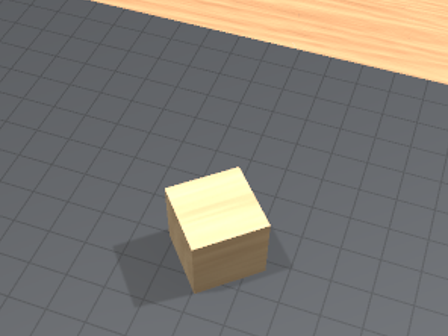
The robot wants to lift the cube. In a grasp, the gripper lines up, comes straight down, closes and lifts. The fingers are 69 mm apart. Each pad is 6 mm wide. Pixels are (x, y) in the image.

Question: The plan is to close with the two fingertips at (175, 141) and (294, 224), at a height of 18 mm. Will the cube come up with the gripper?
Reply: No
